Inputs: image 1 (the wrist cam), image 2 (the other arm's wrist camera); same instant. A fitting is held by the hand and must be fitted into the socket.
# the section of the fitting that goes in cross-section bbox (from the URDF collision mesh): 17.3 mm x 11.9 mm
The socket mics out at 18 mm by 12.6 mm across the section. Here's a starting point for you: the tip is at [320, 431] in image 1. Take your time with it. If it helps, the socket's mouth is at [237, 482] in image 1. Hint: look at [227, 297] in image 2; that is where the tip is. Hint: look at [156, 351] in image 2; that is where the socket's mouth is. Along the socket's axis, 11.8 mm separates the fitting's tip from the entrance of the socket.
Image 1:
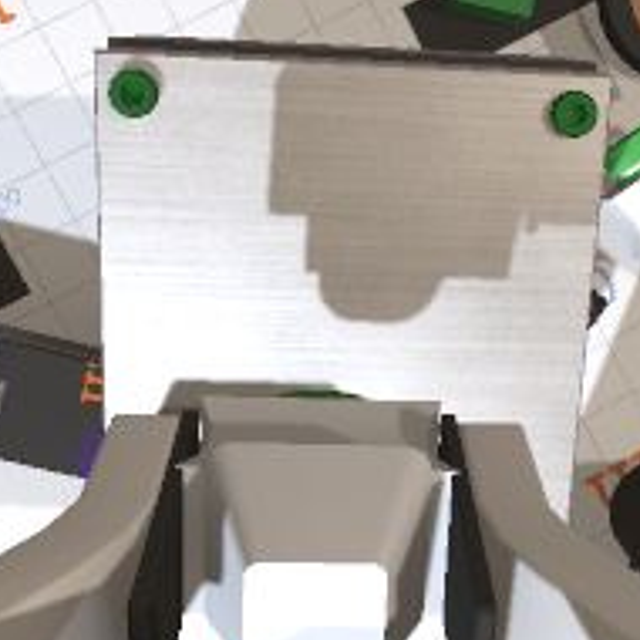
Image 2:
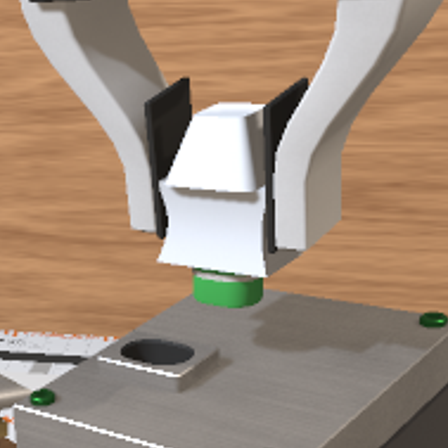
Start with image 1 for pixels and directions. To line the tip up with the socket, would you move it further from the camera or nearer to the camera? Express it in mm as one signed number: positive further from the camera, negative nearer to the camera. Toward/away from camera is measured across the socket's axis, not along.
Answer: 14.4
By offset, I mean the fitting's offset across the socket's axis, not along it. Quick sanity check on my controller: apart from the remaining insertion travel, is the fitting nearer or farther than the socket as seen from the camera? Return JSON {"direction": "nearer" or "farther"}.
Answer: {"direction": "nearer"}
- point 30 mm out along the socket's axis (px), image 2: [154, 238]
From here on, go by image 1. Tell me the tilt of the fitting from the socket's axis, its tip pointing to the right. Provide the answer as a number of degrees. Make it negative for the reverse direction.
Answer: 0.0
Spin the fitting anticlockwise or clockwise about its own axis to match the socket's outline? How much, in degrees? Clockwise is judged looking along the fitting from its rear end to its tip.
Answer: 0.0 degrees
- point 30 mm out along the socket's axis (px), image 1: [214, 591]
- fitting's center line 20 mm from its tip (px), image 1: [318, 497]
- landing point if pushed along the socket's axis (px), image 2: [226, 341]
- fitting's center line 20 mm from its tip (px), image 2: [228, 219]
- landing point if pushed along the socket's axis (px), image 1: [321, 399]
